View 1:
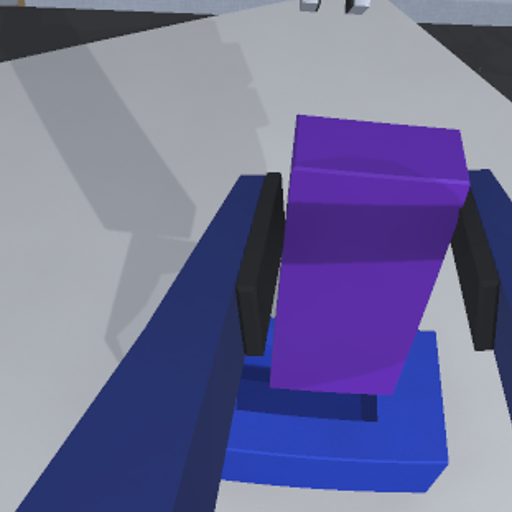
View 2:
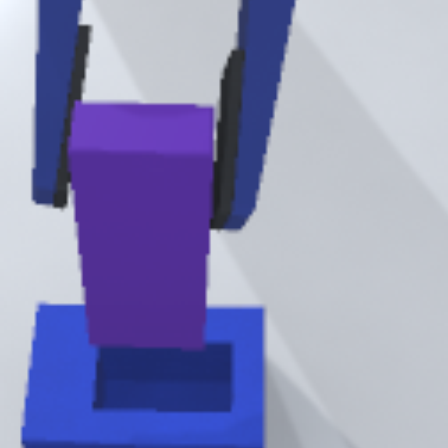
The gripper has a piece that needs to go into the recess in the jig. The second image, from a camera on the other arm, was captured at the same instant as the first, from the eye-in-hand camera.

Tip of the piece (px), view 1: (331, 368)
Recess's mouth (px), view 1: (308, 382)
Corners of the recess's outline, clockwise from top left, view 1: (242, 341), (375, 354), (377, 422), (235, 409)
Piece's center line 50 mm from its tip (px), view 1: (368, 205)
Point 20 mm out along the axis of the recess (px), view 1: (321, 336)
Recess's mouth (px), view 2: (163, 375)
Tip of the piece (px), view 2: (148, 324)
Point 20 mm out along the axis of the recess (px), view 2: (159, 327)
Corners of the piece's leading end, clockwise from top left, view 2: (93, 300), (205, 304), (203, 350), (89, 345)
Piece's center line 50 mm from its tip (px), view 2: (143, 172)
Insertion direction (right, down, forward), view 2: [0.03, 0.64, 0.77]
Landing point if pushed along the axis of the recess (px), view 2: (151, 359)
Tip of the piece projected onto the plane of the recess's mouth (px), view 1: (321, 399)
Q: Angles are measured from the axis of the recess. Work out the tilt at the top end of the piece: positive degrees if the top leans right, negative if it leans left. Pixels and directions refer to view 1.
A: -2°
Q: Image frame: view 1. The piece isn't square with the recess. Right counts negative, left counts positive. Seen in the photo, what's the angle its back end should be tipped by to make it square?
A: -2°
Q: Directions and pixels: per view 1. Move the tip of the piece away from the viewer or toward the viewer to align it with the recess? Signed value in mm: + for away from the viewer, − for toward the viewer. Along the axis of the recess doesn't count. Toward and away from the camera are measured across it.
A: 3.3
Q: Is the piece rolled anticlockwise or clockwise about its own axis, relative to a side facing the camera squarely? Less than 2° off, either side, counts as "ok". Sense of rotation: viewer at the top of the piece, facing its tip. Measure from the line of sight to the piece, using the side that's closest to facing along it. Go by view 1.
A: Anticlockwise
